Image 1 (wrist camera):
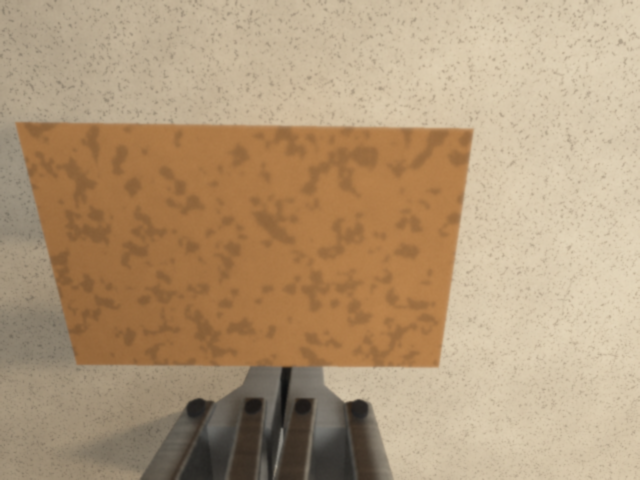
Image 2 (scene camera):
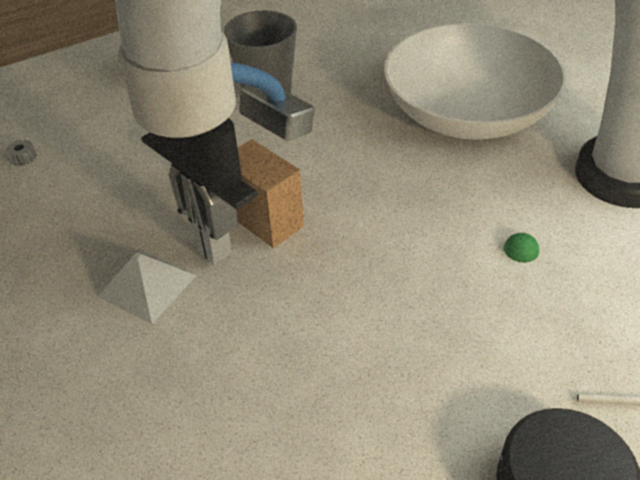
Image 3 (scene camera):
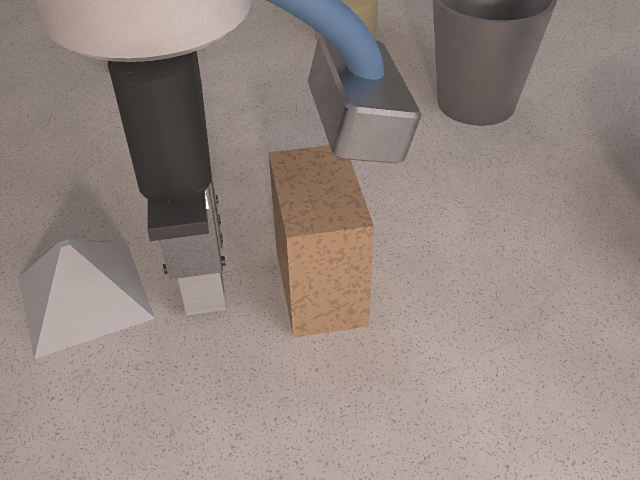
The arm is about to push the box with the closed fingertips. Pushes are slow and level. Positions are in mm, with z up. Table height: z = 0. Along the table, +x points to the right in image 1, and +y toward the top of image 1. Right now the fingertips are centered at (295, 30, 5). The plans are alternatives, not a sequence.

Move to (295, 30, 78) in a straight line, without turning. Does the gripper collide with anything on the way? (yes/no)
no

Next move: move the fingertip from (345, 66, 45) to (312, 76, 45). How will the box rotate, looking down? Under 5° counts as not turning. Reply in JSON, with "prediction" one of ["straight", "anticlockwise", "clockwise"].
{"prediction": "clockwise"}

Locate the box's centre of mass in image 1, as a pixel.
(282, 220)

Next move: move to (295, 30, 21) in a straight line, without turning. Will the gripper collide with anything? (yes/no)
no
